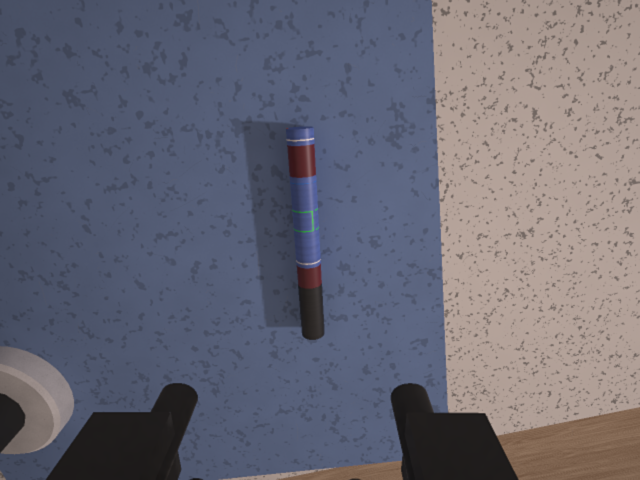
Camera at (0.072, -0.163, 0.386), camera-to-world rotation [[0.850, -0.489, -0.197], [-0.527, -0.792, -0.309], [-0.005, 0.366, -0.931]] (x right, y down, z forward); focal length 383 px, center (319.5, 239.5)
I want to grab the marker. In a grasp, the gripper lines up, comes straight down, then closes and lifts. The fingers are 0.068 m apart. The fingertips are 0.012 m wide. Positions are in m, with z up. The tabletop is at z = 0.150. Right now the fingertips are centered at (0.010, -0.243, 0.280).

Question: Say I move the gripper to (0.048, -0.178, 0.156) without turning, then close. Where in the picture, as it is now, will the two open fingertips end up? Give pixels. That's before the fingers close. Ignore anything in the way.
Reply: (243, 136) and (359, 136)

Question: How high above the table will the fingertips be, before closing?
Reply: 0.006 m

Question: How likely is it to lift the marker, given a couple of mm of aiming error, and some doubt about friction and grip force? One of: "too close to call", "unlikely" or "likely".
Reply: likely

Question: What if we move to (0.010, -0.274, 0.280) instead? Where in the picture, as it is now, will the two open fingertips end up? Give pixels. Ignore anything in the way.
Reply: (248, 449) and (428, 449)
